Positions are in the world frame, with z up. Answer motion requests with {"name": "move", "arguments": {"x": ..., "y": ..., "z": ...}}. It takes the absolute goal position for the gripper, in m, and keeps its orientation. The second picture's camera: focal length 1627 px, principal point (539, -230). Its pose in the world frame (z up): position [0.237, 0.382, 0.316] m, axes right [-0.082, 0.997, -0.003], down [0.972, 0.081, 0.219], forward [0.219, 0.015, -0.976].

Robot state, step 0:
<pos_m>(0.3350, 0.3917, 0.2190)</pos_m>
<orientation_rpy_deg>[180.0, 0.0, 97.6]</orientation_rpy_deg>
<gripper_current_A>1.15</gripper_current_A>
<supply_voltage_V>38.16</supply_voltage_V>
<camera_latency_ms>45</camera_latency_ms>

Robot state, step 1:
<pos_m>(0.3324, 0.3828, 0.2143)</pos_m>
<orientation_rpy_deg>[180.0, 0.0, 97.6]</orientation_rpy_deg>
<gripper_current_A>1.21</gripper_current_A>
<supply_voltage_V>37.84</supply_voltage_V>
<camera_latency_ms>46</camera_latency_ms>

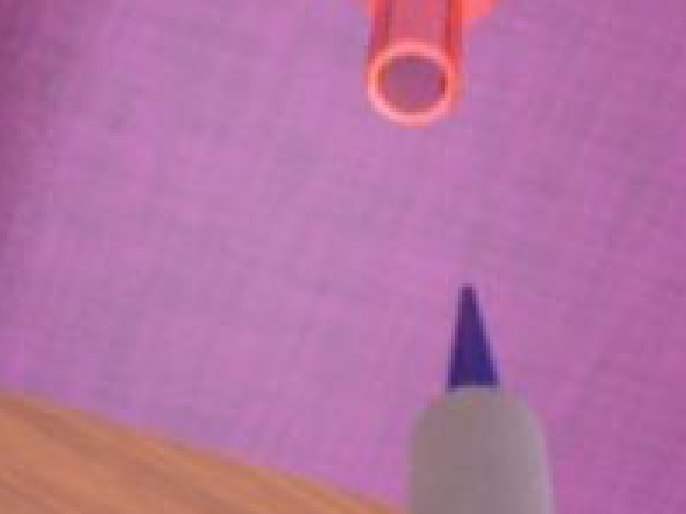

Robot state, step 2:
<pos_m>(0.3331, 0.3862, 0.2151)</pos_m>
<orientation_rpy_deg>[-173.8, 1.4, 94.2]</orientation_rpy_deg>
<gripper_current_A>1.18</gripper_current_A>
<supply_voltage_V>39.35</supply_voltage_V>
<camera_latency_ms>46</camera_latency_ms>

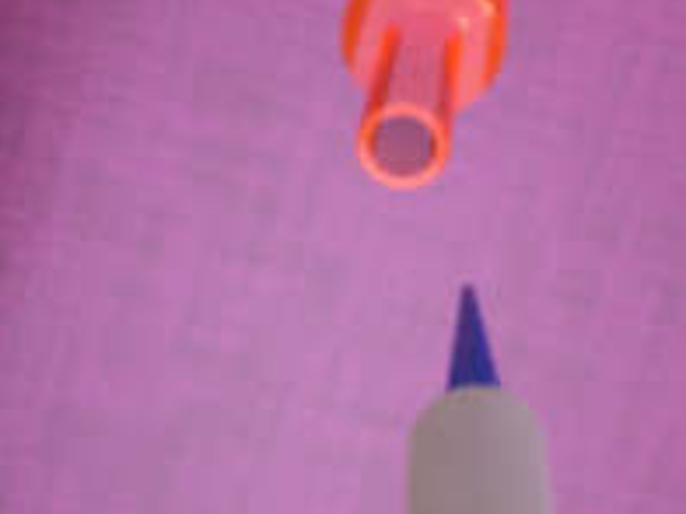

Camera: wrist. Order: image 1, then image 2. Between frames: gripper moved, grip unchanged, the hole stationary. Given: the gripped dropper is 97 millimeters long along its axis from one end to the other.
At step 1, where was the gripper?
(0.3324, 0.3828, 0.2143)
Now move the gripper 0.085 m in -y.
{"name": "move", "arguments": {"x": 0.3331, "y": 0.3012, "z": 0.2151}}
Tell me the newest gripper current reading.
1.18 A
